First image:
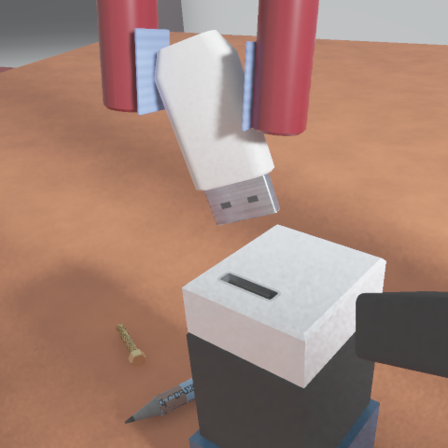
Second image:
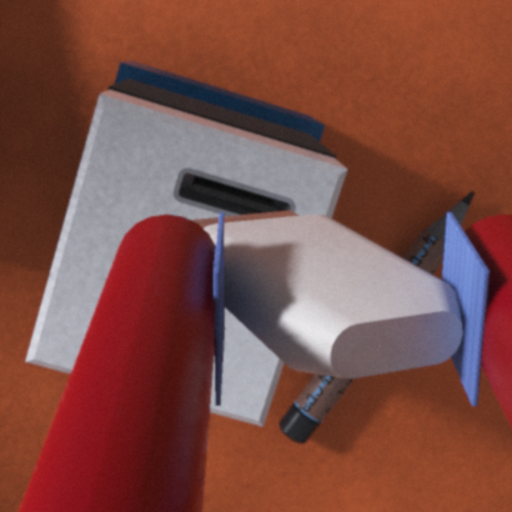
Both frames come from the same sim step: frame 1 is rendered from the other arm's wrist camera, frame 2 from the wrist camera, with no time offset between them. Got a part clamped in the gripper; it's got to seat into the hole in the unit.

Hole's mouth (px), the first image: (248, 286)
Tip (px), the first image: (248, 217)
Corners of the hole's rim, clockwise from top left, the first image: (219, 279), (228, 272), (279, 293), (270, 300)
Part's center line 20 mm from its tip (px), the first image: (224, 149)
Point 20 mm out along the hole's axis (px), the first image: (245, 229)
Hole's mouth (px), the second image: (234, 200)
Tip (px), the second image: (235, 227)
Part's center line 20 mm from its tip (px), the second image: (290, 267)
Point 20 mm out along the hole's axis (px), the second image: (238, 219)
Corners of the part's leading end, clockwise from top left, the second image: (175, 220), (292, 209), (292, 234), (175, 246)
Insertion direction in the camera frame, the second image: [-0.05, -0.19, 0.98]
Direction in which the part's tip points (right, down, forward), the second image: [-0.39, -0.28, 0.88]
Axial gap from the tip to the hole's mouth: 2.35 cm
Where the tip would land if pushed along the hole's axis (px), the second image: (231, 203)
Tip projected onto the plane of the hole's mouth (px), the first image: (251, 285)
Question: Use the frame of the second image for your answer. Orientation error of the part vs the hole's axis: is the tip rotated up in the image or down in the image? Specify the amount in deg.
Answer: Up, 5.8 degrees
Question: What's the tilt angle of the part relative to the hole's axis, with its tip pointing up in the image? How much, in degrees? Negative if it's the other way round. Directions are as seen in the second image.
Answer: 5.8
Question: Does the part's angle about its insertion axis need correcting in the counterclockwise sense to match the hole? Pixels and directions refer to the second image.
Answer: No.
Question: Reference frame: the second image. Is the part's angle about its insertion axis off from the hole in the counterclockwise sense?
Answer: Yes.
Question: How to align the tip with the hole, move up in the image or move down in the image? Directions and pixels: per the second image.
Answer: Up
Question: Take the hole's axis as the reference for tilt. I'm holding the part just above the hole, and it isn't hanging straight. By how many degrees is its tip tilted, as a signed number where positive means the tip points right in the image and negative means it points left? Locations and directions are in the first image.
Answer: 16.3°
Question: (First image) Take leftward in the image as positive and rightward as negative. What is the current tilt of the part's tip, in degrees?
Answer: -16.3°
